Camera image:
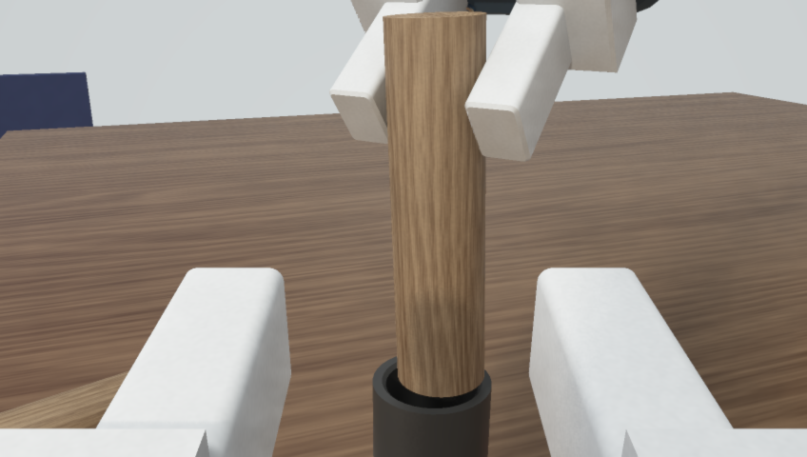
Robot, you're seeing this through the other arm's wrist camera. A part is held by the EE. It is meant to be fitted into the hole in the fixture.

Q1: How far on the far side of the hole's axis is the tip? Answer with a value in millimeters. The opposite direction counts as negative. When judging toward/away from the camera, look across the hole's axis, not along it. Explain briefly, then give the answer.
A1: Tip at (441, 372), hole at (431, 380)
Gap along the axis ≈ 3.8 mm
Pushed straight in, it lands at (440, 384)
Its miss has a component of 3.6 px towards the camera
Scale that way ≈ 1.84 px/mm
Offset = 3.6 / 1.84 = 2.0 mm
Final answer: -2.0

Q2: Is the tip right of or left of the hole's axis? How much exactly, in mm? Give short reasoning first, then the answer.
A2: Tip at (441, 372), hole at (431, 380)
Gap along the axis ≈ 3.8 mm
Pushed straight in, it lands at (440, 384)
Its miss has a component of 8.9 px right
Scale that way ≈ 3.46 px/mm
Offset = 8.9 / 3.46 = 2.6 mm
Final answer: 2.6 mm right

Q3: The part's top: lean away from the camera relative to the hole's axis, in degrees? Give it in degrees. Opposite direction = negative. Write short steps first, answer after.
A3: If it were straight, the part would be seen about 59° from end-on
It's seen about 58° from end-on
Its top leans 59 - 58 = 1° towards the camera, so its tip points away from the camera
Final answer: -1
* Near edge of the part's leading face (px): (440, 397)
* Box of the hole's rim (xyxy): [385, 357, 478, 406]
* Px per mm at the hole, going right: 3.4
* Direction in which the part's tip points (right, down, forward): [0.04, 0.94, 0.33]
